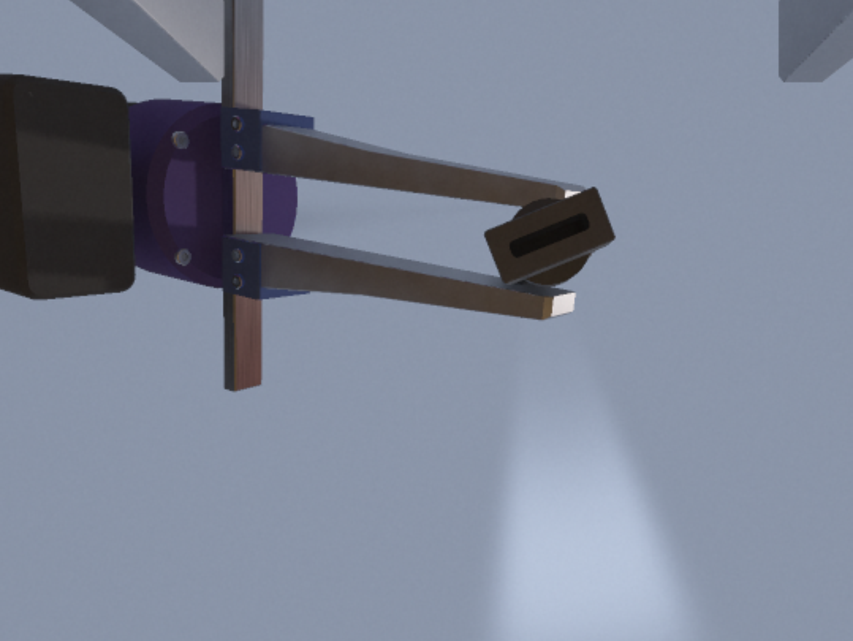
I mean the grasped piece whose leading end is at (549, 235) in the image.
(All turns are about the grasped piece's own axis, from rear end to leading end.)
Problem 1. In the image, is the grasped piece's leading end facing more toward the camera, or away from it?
Toward
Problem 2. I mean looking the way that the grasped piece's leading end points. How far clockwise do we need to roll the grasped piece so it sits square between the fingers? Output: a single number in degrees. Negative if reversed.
-27.6
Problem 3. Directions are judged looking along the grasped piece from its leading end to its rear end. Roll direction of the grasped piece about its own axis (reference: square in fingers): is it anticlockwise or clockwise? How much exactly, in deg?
27.6° anticlockwise
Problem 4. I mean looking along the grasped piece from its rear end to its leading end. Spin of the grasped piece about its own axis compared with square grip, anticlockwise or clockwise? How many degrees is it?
27.6° clockwise
